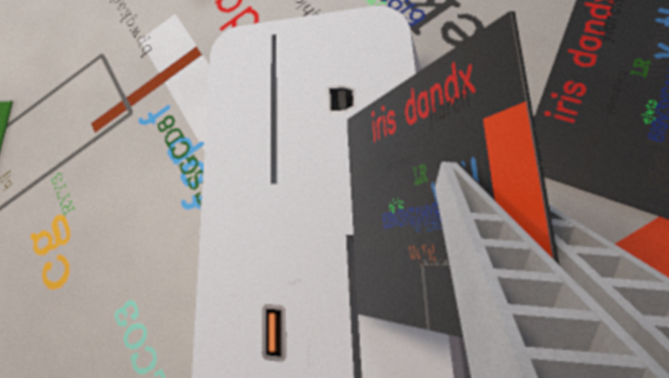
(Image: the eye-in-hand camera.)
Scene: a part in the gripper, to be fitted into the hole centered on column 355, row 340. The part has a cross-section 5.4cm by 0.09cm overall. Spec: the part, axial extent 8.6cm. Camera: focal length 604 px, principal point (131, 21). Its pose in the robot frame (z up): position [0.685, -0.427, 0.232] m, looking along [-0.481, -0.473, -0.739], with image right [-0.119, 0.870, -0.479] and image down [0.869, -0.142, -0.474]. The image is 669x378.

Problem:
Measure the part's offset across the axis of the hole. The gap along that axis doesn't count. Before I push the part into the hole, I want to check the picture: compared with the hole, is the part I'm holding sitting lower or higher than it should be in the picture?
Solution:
higher
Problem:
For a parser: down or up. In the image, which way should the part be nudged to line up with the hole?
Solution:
down
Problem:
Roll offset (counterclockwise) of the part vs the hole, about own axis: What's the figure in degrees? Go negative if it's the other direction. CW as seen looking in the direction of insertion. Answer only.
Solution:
0
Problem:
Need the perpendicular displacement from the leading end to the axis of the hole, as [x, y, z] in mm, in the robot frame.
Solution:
[33.0, -2.2, 0.0]
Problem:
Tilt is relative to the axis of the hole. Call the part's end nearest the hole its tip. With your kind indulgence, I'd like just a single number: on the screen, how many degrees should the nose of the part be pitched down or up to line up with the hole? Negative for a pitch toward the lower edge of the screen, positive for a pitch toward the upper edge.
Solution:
-11°
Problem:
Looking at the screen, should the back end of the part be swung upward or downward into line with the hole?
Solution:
upward
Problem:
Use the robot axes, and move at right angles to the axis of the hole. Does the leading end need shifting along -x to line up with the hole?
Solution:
no
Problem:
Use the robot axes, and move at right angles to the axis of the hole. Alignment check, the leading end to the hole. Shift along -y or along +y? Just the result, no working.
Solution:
-y
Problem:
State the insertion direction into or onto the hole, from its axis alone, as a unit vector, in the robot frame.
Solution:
[0.00, 0.00, -1.00]
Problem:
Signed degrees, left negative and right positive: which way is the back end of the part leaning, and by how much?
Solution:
+28°
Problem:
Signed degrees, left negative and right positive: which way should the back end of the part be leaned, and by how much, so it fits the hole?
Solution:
-28°
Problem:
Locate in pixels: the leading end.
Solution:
(353, 211)
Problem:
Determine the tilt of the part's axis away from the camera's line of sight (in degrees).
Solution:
20°
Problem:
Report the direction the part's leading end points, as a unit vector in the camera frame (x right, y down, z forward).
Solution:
[0.00, 0.37, 0.93]
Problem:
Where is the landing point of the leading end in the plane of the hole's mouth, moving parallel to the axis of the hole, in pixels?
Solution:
(356, 215)
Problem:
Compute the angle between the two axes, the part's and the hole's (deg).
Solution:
31°
